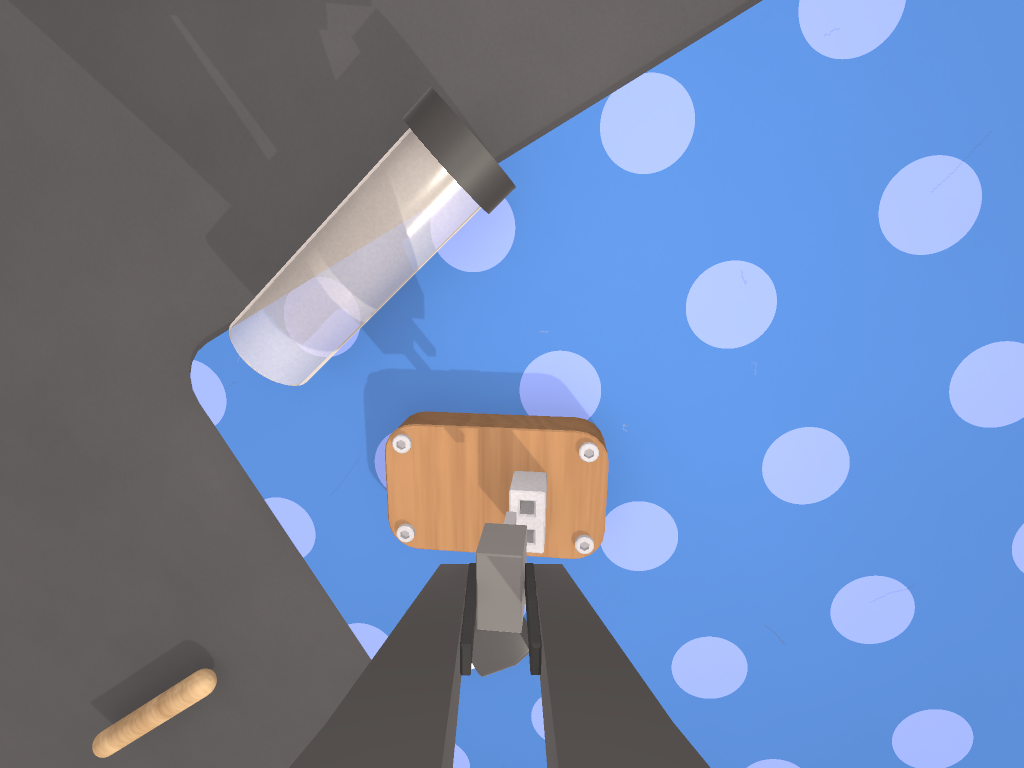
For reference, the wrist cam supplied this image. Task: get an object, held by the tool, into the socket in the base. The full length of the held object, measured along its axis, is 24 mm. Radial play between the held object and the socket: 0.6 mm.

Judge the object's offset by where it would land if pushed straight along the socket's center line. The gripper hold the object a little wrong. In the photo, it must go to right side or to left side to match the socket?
Right side

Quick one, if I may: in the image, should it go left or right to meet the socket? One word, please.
right

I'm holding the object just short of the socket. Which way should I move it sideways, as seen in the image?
Right.

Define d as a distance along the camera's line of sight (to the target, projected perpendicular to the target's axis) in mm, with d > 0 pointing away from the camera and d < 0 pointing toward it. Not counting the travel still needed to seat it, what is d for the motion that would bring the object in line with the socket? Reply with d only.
1.2

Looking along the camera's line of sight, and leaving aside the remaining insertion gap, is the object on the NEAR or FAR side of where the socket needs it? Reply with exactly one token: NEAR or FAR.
NEAR
